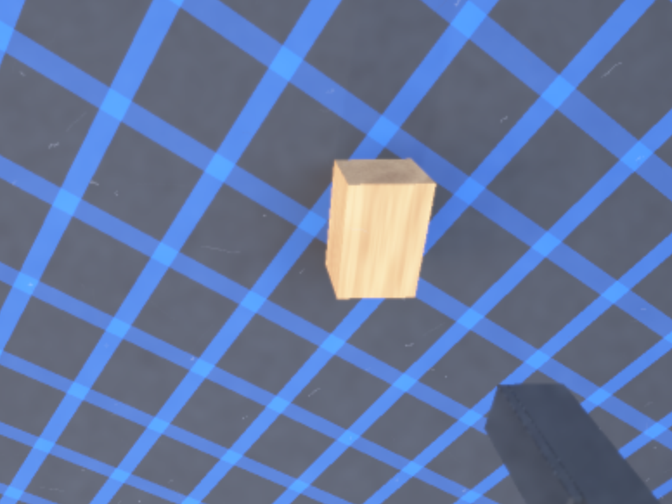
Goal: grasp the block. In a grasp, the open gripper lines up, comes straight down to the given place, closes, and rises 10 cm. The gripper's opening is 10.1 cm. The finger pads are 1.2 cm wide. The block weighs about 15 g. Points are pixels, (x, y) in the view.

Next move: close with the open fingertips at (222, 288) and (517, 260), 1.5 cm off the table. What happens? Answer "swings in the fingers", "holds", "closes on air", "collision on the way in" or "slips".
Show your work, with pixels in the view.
Way in: clear.
The fingers overlap it by 0.9 cm from their tips.
Width at the pads: 2.6 cm
Once gripped, the pads press on it head-on.
Weight: about 15 g
Center of mass: (374, 228), 1.7 cm horizontally from the middle of where it's gripped
The pads can hold that.
Answer: holds
